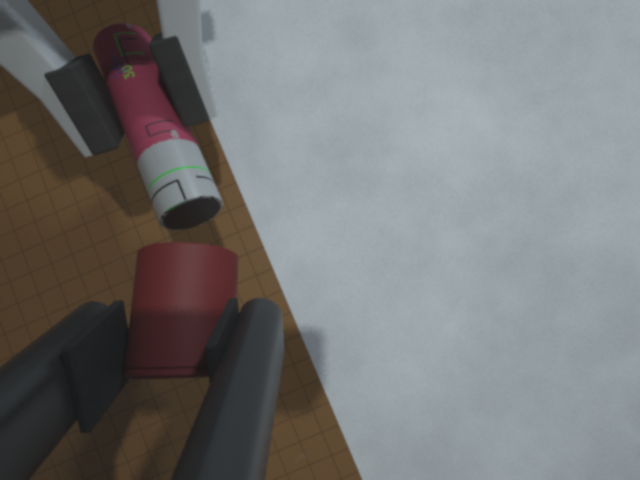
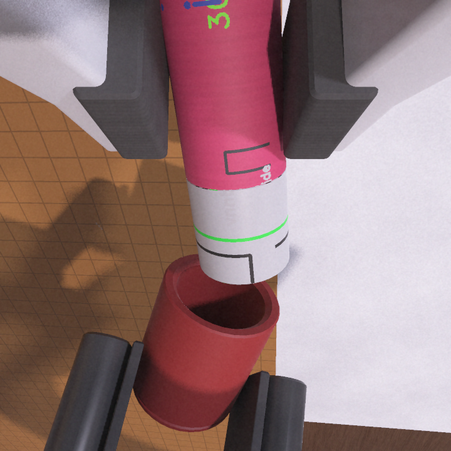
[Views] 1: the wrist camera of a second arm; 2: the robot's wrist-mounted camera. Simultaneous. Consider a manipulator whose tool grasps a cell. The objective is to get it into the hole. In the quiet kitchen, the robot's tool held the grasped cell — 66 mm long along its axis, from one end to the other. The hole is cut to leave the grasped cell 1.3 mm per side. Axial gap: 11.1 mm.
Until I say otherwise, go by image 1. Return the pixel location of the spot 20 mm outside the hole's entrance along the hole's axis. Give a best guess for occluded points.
(194, 189)

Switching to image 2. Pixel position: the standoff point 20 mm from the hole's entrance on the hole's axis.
(255, 215)

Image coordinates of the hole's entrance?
(223, 290)

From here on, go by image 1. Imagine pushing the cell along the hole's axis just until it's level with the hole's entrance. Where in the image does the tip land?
(189, 252)

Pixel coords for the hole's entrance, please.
(189, 254)

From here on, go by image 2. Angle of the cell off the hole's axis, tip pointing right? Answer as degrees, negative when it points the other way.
24

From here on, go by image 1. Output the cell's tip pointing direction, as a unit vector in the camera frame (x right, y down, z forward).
[0.43, 0.86, -0.26]

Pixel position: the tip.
(192, 214)

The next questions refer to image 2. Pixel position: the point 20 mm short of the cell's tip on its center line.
(235, 167)

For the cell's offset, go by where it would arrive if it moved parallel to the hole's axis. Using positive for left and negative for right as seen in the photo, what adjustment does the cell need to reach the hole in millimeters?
+1.4 mm

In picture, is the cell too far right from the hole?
Yes

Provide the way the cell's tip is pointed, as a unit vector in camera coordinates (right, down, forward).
[0.10, 0.87, 0.49]

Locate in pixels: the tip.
(244, 258)

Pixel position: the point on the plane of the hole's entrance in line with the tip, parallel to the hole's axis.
(226, 298)

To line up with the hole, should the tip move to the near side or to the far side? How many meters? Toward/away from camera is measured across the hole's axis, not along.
0.0022 m to the far side

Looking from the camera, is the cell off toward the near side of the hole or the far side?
Near side

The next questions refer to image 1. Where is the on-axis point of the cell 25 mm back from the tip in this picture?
(163, 144)
